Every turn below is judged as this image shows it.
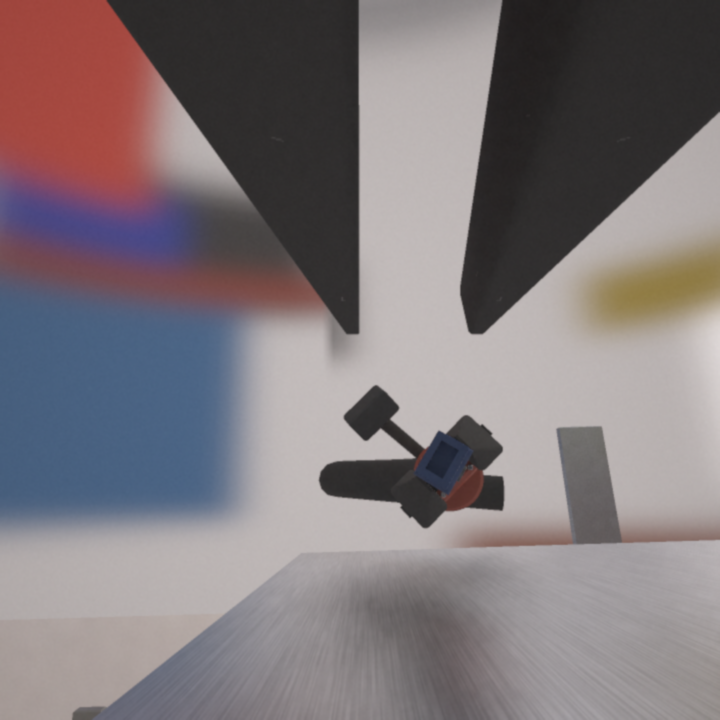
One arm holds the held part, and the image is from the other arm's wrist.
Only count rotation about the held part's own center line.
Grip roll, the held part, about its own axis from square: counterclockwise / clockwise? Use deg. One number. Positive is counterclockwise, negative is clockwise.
+14
